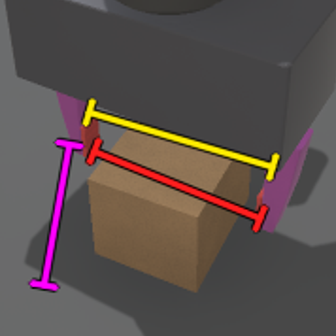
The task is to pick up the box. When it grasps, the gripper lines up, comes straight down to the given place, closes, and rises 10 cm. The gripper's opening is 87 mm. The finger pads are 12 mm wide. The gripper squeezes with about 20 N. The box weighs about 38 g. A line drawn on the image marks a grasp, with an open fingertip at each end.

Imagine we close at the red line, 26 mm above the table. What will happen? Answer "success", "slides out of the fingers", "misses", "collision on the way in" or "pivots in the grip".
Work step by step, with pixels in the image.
Open fingertips: (94, 151) and (260, 218)
Way in: clear.
The fingers overlap it by 21 mm from their tips.
Width at the pads: 51 mm
Once gripped, the pads press on it head-on.
Weight: about 38 g
Center of mass: (174, 189), 1 mm horizontally from the middle of where it's gripped
The pads can hold that.
Answer: success
